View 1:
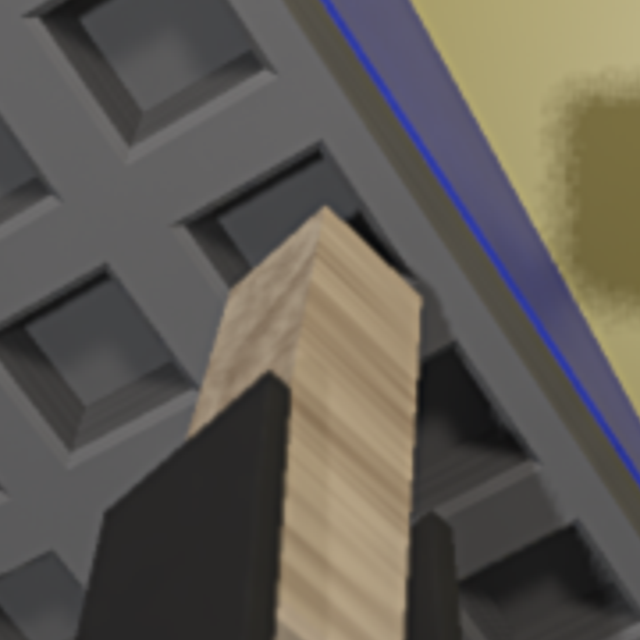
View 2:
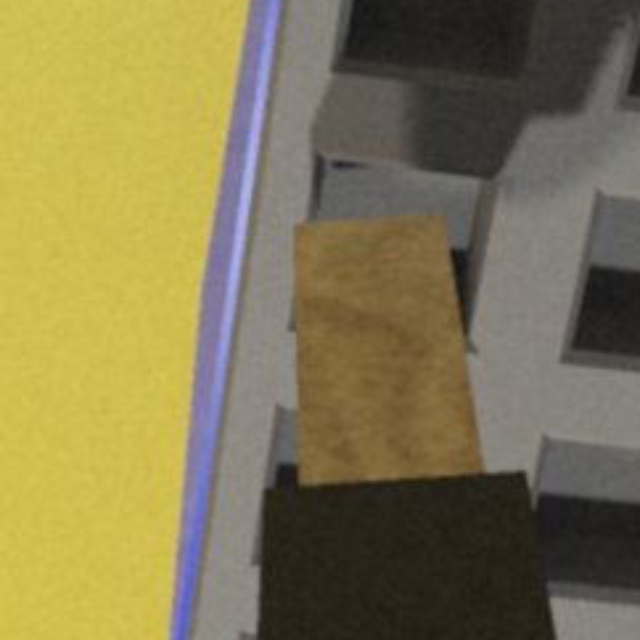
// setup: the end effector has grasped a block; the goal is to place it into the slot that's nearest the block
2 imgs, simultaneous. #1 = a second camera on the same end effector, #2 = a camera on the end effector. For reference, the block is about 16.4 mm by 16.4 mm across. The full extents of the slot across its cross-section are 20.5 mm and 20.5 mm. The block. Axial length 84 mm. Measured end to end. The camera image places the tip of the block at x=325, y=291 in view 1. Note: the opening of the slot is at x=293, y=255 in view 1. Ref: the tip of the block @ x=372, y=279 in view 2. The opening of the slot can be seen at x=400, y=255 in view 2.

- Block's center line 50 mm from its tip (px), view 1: x=290, y=495
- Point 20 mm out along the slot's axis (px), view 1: x=284, y=326
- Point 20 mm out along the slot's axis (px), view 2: x=412, y=333
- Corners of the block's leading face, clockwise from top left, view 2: x=302, y=227, x=433, y=217, x=439, y=330, x=312, y=340
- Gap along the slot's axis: 11.7 mm
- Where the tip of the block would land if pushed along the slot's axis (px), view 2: x=366, y=236
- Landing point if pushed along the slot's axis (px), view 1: x=329, y=251
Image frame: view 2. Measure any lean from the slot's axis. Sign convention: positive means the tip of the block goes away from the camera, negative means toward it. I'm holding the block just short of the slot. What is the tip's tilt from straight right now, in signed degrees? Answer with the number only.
-3.0
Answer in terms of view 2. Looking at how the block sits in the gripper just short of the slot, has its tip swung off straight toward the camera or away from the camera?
Its tip has swung 3.0° toward the camera.
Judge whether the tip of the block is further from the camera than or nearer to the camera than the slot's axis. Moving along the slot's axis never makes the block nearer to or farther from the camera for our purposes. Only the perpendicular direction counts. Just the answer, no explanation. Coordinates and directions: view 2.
Nearer
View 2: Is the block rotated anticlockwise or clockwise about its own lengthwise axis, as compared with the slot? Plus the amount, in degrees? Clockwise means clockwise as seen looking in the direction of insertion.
Anticlockwise, 12.7 degrees
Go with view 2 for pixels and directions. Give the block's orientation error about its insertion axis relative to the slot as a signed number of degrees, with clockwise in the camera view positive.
-12.7°
